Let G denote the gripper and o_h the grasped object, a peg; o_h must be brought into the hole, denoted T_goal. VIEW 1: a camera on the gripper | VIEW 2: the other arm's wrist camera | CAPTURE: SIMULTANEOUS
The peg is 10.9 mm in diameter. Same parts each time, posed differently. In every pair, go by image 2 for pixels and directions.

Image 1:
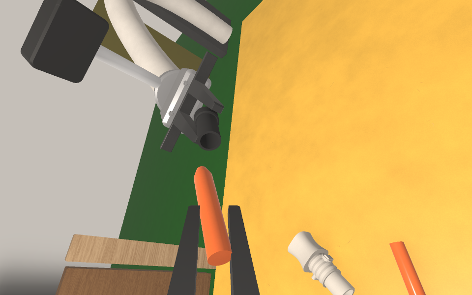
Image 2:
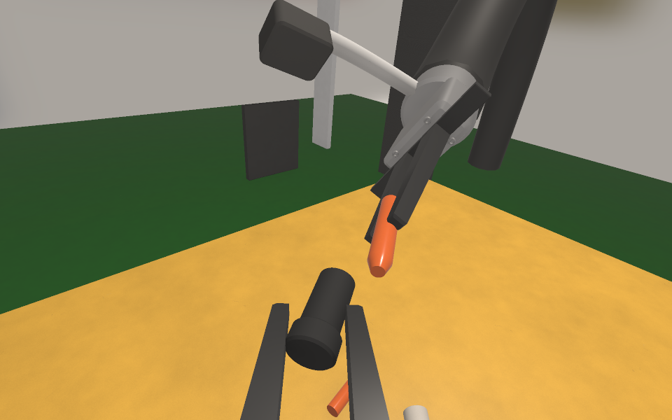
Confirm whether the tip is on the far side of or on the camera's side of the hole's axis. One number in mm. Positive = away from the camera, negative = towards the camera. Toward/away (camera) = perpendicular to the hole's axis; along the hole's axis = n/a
0.0
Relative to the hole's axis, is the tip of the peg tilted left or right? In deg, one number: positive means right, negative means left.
2
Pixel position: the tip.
(377, 271)
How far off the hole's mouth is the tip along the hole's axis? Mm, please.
11.8 mm

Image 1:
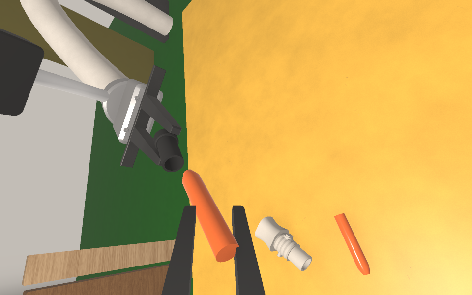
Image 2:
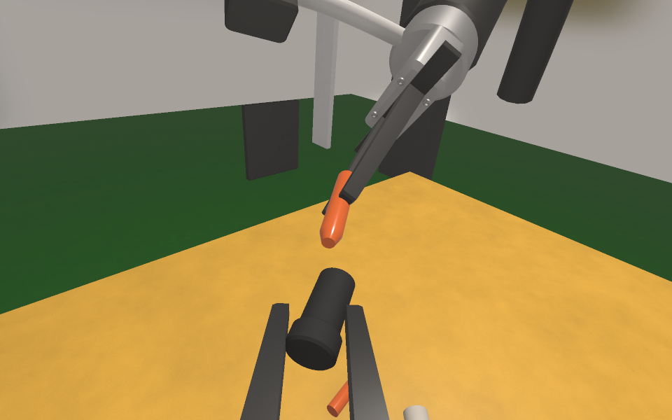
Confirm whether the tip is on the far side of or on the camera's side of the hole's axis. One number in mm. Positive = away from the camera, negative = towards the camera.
2.9
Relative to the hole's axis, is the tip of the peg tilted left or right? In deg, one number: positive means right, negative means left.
6
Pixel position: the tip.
(328, 243)
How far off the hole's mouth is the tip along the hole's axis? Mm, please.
20.5 mm

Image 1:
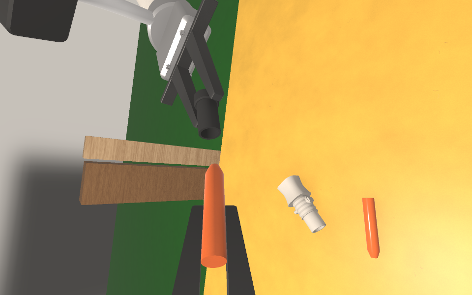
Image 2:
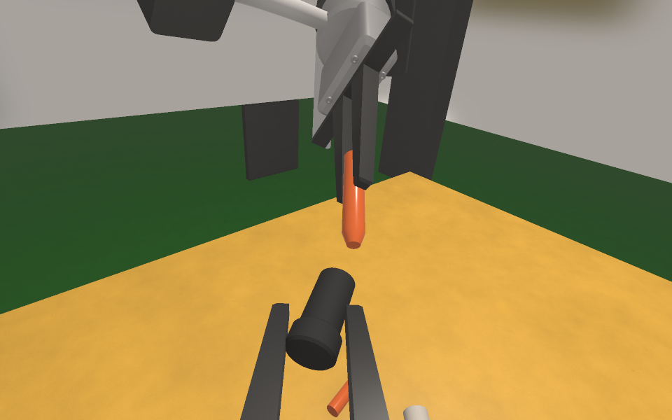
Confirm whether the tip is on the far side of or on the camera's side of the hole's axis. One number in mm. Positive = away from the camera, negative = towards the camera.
1.3
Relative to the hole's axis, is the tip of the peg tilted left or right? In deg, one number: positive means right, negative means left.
17
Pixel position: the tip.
(353, 245)
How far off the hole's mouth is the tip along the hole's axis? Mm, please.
23.8 mm

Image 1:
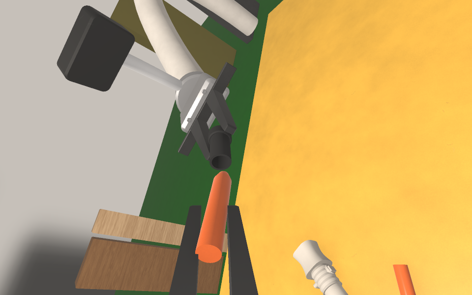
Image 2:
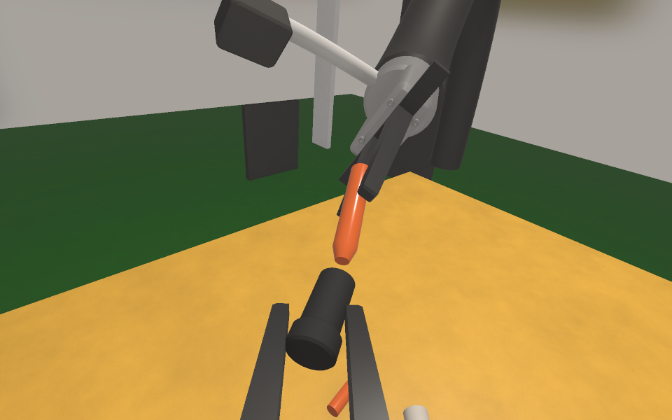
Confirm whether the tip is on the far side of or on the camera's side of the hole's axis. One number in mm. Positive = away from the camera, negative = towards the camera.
1.4
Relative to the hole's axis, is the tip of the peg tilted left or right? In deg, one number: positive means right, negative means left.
8
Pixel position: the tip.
(341, 261)
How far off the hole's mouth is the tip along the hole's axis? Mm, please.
12.4 mm

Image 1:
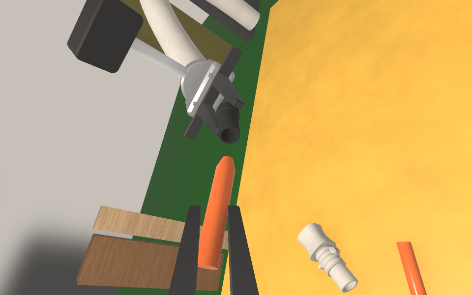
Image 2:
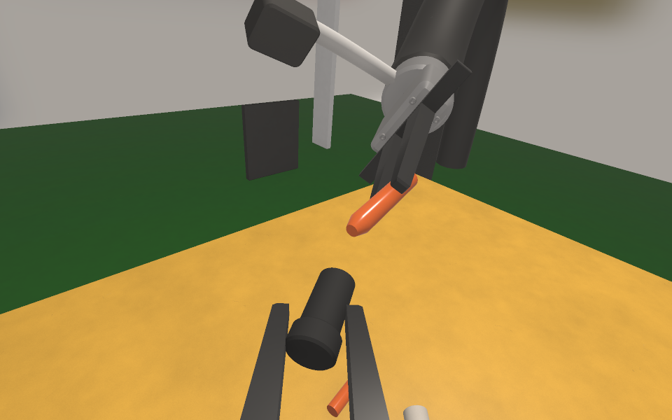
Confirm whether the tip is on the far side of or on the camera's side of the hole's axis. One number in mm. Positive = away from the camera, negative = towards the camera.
-3.2
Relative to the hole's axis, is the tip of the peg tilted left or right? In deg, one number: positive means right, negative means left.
-19
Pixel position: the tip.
(351, 230)
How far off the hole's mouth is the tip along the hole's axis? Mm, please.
27.3 mm

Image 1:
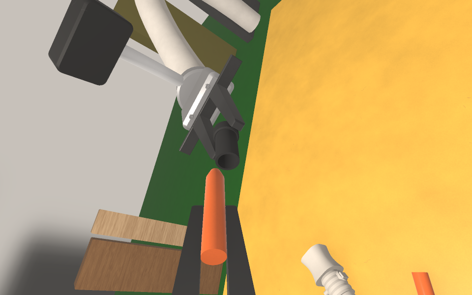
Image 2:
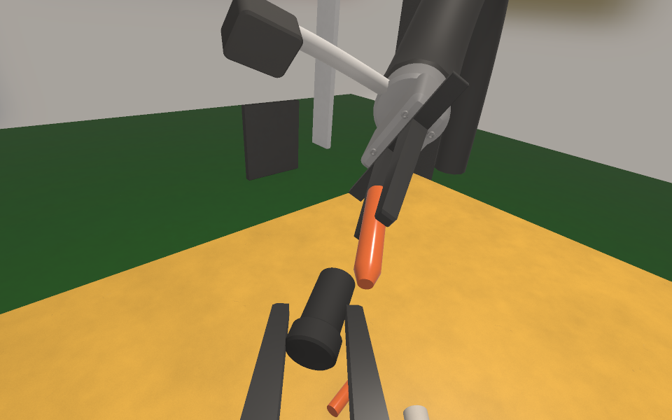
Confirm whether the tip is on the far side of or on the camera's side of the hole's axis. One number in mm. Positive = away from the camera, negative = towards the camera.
-3.3
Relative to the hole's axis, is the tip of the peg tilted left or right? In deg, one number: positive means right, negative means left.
7
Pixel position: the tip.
(365, 284)
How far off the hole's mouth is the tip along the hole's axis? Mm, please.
0.6 mm
